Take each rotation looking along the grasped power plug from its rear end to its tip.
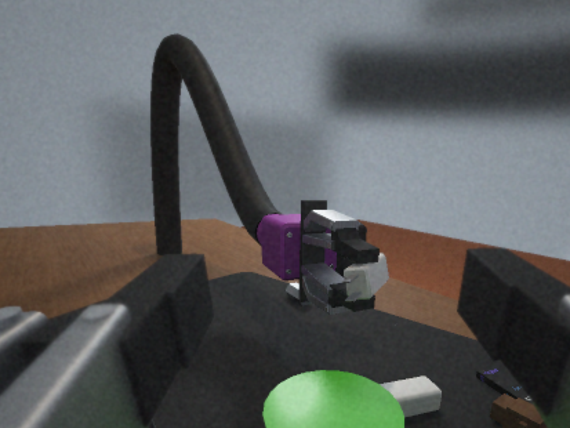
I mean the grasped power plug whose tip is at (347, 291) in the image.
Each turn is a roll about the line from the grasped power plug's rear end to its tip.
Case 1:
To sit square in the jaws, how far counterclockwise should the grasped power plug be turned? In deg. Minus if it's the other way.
15
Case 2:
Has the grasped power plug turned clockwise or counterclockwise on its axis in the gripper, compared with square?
clockwise
